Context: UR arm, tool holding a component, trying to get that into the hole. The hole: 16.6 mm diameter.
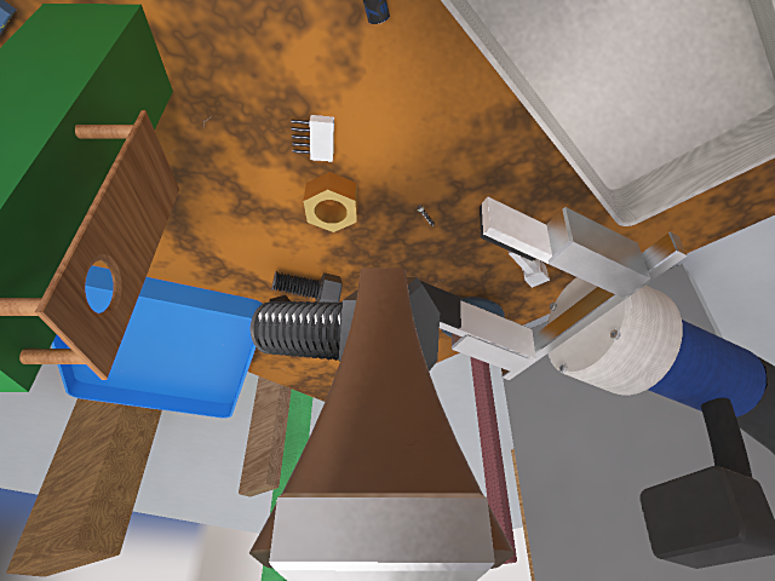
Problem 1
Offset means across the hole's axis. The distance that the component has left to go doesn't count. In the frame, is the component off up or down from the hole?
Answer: down
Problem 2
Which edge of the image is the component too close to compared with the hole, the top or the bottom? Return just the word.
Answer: bottom
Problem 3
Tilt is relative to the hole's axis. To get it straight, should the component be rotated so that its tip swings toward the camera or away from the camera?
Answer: Toward the camera
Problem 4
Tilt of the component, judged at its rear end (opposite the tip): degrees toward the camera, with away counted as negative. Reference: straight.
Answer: 32°
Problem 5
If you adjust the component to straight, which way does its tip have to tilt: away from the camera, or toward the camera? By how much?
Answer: Toward the camera, 32 degrees
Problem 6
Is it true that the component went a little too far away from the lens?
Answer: No
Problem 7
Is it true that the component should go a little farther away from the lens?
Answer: Yes
